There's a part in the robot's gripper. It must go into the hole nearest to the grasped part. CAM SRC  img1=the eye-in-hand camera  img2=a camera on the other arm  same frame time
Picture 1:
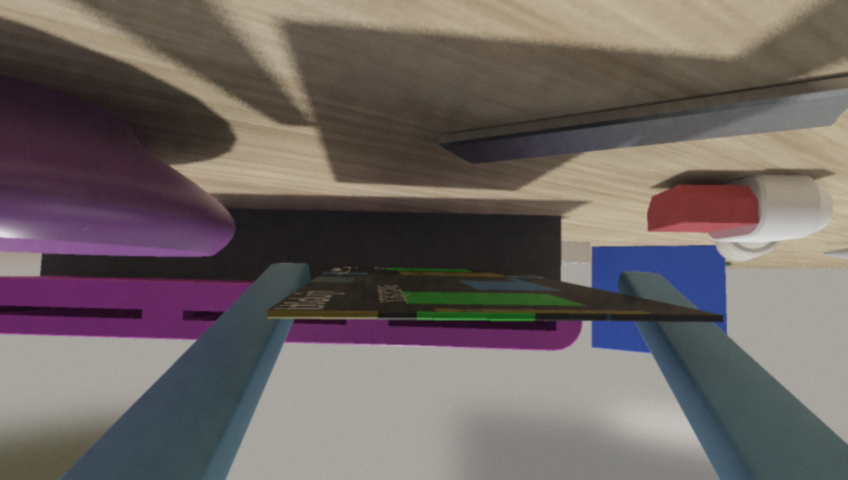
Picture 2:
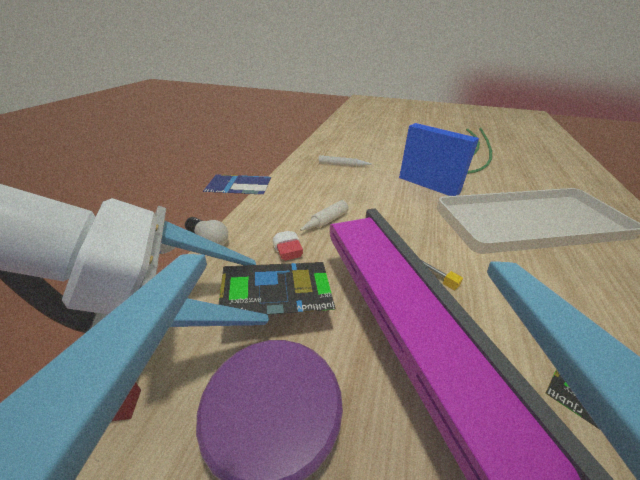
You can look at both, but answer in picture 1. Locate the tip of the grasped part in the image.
(423, 270)
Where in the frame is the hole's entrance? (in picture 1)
(472, 323)
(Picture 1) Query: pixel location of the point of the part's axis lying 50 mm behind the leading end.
(453, 286)
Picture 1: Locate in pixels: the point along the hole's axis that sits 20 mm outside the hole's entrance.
(477, 330)
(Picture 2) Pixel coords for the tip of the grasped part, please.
(329, 283)
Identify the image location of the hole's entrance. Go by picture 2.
(343, 251)
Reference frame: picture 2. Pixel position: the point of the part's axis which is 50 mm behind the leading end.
(267, 287)
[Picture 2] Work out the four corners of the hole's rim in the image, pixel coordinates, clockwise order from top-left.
(332, 231), (357, 272), (356, 275), (332, 234)
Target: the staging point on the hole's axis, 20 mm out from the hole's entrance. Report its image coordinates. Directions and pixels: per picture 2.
(321, 255)
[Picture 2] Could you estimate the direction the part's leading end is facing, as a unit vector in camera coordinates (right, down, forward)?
[0.98, -0.03, 0.18]
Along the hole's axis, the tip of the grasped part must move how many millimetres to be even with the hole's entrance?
18.1 mm
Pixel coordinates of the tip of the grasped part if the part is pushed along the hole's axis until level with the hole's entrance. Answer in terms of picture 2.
(349, 279)
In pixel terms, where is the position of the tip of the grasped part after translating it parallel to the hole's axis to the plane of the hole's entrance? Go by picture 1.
(424, 270)
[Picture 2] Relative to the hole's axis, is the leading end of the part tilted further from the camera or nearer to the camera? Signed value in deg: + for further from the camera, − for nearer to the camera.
-3.0
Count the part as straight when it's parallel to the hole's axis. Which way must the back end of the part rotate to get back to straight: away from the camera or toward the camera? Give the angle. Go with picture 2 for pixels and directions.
Toward the camera, 3.0°
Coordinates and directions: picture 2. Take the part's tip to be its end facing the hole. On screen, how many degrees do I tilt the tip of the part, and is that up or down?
8.8°, up
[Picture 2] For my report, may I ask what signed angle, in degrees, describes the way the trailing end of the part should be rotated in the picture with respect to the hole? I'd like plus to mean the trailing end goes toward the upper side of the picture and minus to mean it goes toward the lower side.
-8.8°
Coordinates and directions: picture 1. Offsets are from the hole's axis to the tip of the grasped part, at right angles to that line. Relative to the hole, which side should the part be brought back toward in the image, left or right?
Right
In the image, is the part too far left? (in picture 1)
Yes
